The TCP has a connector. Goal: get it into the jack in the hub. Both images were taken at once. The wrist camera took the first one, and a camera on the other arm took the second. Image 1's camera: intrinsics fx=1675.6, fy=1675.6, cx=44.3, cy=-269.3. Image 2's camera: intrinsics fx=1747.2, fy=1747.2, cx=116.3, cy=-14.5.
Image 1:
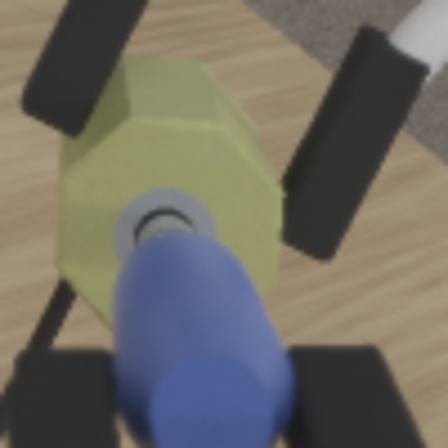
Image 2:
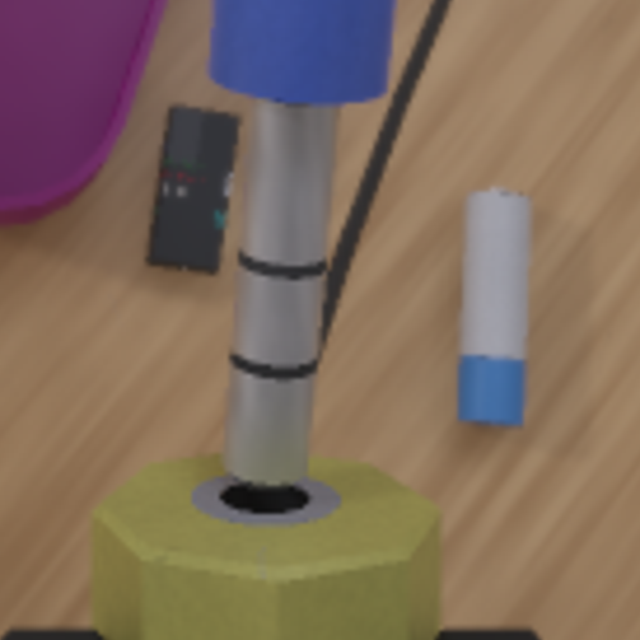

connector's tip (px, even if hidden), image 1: [167, 244]
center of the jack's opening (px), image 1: [165, 239]
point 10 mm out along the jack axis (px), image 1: [171, 271]
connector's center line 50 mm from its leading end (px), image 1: [197, 363]
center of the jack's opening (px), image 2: [265, 498]
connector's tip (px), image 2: [264, 476]
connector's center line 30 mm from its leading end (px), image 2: [297, 80]
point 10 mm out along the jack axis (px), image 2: [264, 364]
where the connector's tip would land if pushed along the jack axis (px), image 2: [264, 498]
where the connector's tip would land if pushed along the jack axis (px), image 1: [166, 239]
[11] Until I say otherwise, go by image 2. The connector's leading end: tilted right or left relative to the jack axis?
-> left
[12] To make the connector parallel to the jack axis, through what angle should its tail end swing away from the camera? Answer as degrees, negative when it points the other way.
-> 7
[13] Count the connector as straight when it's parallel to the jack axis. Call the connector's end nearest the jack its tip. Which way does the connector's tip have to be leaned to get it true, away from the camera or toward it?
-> Toward
